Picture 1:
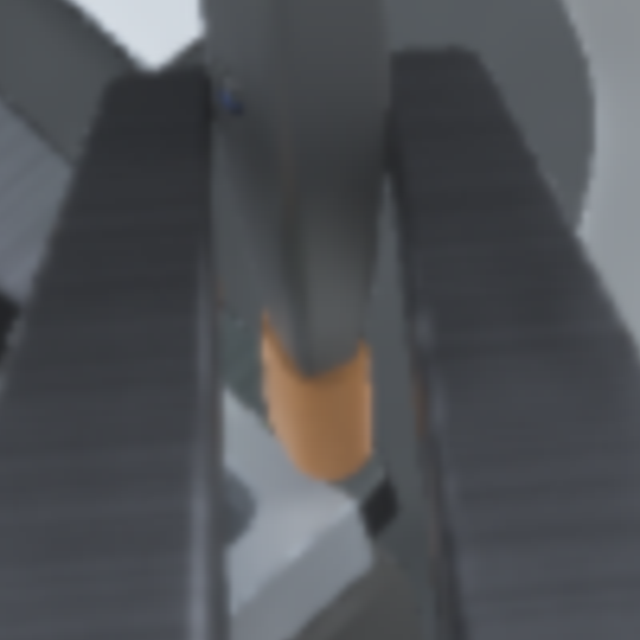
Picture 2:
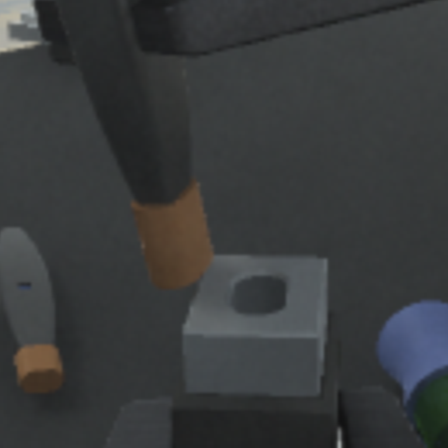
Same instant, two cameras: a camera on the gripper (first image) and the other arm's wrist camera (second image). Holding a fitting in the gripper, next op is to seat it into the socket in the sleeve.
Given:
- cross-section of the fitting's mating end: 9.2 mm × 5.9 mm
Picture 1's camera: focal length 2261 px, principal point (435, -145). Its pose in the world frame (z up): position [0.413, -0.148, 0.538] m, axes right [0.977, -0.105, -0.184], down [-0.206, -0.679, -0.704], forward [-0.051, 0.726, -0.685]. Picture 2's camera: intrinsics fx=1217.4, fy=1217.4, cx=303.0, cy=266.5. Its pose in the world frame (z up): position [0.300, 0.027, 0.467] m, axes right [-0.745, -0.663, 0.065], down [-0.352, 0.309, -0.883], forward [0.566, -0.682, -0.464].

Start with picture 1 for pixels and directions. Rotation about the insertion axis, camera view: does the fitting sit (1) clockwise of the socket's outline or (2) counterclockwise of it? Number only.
1

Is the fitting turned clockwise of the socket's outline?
Yes.

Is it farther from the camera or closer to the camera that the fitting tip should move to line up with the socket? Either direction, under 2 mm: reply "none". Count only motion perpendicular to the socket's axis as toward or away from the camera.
none

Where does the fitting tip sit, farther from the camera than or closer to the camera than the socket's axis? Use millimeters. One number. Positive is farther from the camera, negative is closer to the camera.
0.7

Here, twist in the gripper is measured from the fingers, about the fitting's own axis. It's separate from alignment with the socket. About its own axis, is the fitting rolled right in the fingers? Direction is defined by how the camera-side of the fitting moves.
yes

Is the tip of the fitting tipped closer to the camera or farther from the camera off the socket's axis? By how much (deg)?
closer, 3 deg

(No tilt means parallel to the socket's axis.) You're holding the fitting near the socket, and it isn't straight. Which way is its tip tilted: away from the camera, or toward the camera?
toward
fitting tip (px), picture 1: (320, 433)
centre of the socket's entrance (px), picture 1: (196, 494)
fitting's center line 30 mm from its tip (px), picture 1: (298, 114)
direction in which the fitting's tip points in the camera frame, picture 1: [0.02, 0.82, 0.57]
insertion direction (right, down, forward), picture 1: [0.14, 0.75, 0.65]
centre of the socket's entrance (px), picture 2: (258, 291)
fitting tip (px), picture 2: (183, 270)
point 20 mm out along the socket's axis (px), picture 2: (254, 123)
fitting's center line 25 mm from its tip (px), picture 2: (133, 61)
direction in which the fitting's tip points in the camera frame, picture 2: [0.17, 0.88, 0.45]
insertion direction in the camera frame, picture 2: [0.01, 0.88, 0.47]
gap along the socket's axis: 0.6 mm
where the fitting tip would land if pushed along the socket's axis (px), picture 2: (183, 275)
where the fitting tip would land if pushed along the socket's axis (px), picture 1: (322, 438)
